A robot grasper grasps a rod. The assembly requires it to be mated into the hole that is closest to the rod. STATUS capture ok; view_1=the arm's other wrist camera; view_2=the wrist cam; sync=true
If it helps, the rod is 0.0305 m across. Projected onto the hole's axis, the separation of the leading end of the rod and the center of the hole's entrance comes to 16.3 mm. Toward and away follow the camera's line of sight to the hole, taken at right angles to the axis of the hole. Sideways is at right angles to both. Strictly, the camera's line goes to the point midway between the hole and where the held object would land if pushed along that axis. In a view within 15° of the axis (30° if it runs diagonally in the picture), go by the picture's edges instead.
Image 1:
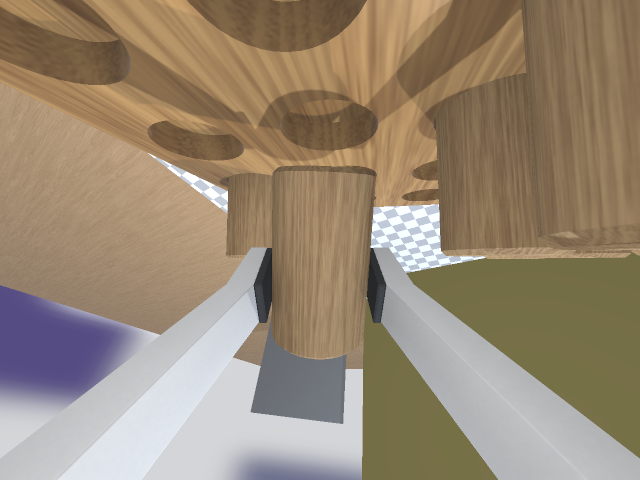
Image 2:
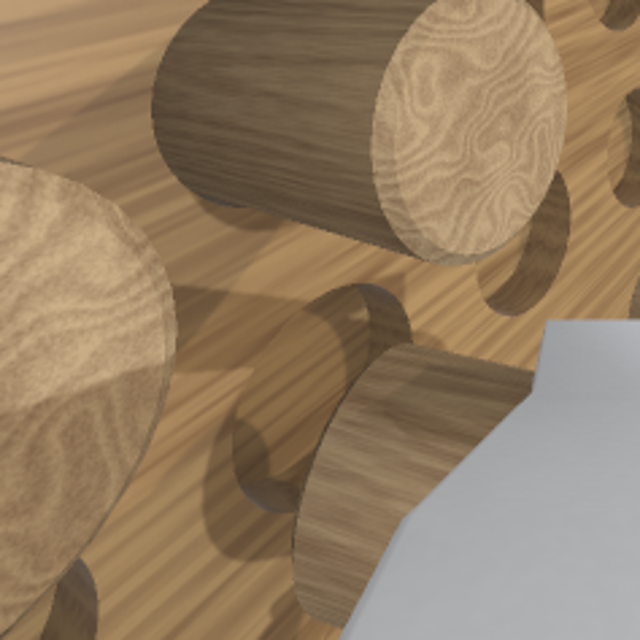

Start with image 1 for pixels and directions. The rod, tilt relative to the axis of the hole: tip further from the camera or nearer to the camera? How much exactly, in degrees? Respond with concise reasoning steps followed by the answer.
If it were straight, the rod would be seen about 70° from end-on
It's seen about 85° from end-on
Its rear end leans 85 - 70 = 15° further from the camera, so its tip points nearer to the camera
Answer: 15° nearer
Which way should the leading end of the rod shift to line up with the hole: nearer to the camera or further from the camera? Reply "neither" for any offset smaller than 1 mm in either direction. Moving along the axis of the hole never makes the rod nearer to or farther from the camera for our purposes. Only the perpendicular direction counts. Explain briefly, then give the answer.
Image 1: tip at [324, 170], hole at [328, 129]
Image 2: tip at [366, 466], hole at [333, 392]
Let g be the gap along the axis, d the offset away from image 1's camera, and s the offset to the right in image 1
s ≈ -1.4 mm
In image 1 it looks 11.2 mm out along the axis: 0.88 g + 0.47 d = 11.2
In image 2 it looks 5.8 mm across the axis (down is positive): -0.69 d - 0.72 s = 5.8
Solving: g = 16.4 mm, d = -6.9 mm
Answer: further
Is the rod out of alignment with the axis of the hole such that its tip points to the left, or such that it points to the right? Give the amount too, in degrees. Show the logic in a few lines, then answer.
Tip at [324, 170]
50 mm back along its center line: [318, 324]
If it were straight, that would be at [324, 342]
The difference has a component of 7.5 px to the left
At about 3.24 px/mm, that's 7.5 / 3.24 = 2.3 mm
Its rear end leans asin(2.3 / 50) = 3° that way, so its tip points to the right
Answer: 3° right
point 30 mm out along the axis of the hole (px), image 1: [329, 219]
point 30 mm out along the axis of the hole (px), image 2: [477, 463]
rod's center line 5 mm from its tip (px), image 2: [398, 476]
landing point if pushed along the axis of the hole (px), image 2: [293, 425]
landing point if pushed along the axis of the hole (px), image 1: [324, 118]
